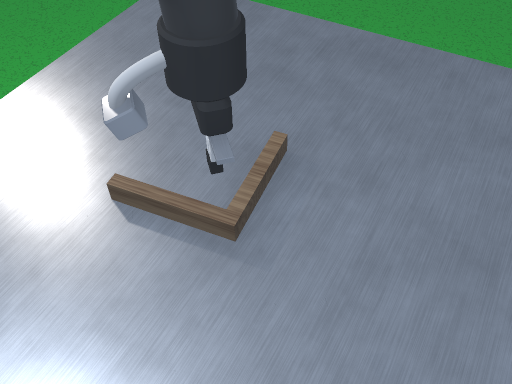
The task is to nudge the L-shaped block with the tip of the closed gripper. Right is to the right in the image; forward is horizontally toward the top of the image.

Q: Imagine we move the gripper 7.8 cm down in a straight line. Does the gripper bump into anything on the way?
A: Yes
